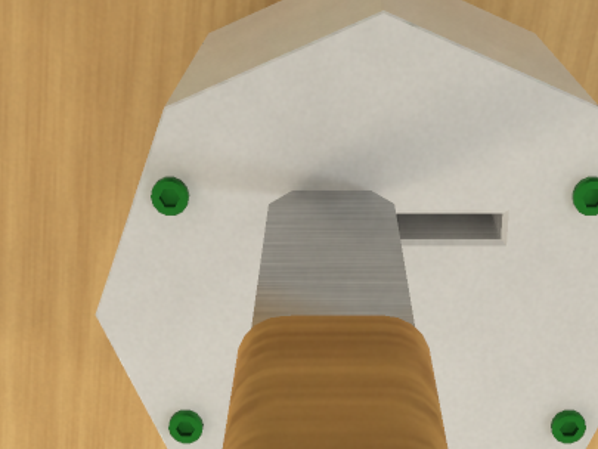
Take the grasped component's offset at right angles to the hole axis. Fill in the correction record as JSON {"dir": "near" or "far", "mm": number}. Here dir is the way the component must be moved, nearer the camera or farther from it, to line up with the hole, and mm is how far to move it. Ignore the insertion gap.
{"dir": "far", "mm": 6.9}
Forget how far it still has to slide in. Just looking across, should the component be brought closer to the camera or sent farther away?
farther away
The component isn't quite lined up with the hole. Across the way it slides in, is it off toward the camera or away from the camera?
toward
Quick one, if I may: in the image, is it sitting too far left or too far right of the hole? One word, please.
left
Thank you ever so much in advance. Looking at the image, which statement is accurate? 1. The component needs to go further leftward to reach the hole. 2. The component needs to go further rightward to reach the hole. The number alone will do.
2
